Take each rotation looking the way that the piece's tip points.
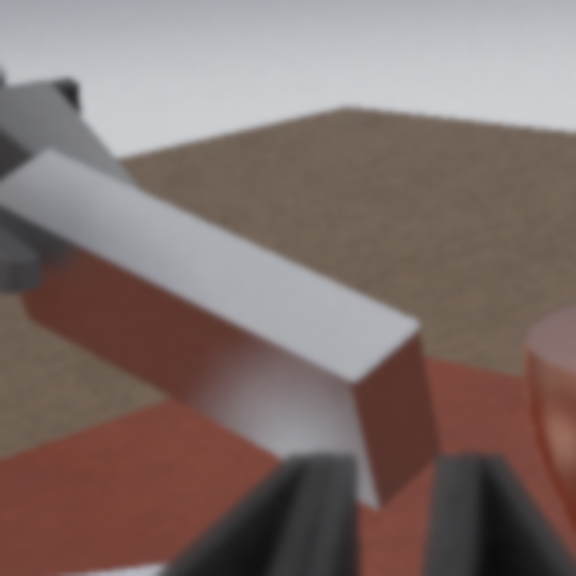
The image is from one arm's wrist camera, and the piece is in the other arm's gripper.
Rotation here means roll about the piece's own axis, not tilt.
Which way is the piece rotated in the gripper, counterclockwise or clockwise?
Clockwise

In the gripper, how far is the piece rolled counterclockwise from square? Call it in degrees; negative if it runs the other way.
-20
